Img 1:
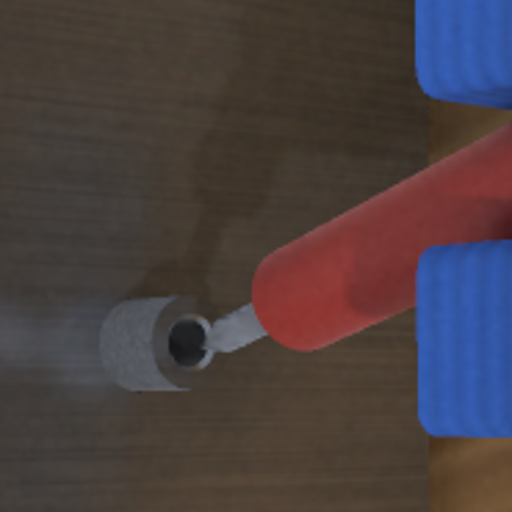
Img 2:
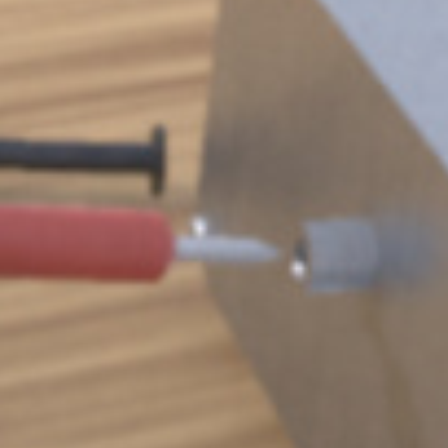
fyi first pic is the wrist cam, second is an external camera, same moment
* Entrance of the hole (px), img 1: (191, 342)
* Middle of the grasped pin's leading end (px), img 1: (203, 346)
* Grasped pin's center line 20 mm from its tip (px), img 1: (332, 282)
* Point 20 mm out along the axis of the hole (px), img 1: (363, 335)
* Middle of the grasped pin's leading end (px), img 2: (282, 253)
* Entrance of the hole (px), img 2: (301, 257)
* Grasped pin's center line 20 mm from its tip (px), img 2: (113, 246)
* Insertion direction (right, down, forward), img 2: [0.98, -0.01, 0.21]
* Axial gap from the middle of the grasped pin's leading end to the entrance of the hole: 2 mm
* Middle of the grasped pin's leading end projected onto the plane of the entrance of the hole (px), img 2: (300, 252)
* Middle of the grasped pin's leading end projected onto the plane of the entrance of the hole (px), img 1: (187, 347)
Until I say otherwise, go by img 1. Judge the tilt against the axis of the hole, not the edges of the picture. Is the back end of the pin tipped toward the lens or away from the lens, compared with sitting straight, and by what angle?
Toward the lens, 10°
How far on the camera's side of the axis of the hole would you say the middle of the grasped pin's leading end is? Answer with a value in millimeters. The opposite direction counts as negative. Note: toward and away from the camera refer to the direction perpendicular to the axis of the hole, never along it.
0
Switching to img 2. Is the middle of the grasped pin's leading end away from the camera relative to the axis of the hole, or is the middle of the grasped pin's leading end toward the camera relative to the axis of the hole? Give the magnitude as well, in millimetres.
0 mm
